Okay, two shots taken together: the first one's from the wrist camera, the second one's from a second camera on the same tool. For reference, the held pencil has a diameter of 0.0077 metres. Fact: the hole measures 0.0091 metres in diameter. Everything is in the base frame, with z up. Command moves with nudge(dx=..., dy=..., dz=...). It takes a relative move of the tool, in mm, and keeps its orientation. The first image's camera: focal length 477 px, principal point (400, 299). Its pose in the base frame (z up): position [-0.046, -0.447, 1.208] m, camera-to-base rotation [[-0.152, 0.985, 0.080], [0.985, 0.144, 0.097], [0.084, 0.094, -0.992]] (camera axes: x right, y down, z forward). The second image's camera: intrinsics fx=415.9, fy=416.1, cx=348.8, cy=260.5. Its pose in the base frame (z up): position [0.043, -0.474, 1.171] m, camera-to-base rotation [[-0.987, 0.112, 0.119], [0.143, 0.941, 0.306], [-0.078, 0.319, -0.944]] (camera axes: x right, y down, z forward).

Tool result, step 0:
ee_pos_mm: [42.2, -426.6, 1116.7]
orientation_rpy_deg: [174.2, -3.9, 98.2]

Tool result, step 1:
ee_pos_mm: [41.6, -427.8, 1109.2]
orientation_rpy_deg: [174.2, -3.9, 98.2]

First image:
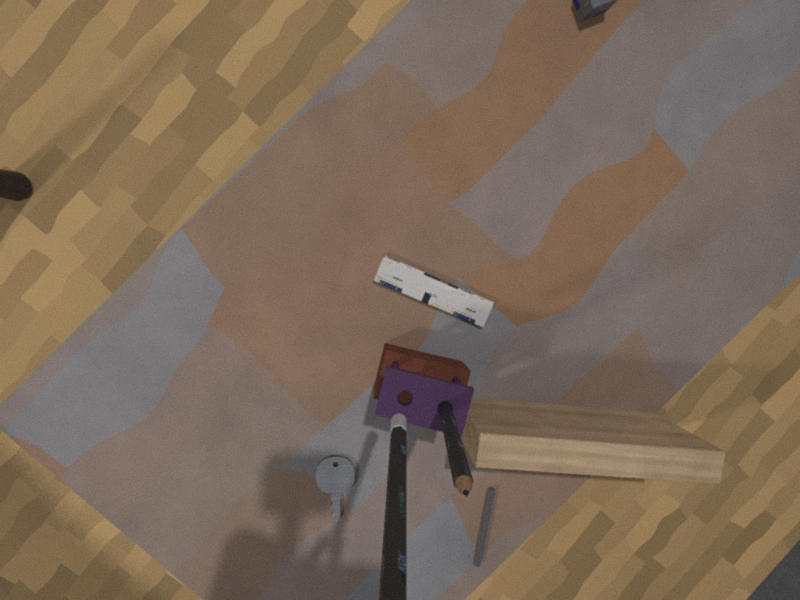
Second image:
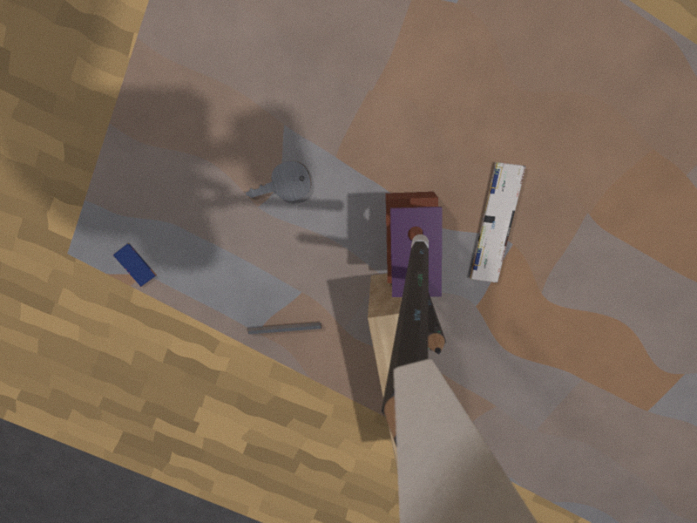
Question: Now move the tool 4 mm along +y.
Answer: nudge(dx=0.0, dy=4.0, dz=0.0)
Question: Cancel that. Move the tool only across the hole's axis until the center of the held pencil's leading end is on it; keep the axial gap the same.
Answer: nudge(dx=-0.3, dy=2.6, dz=0.3)
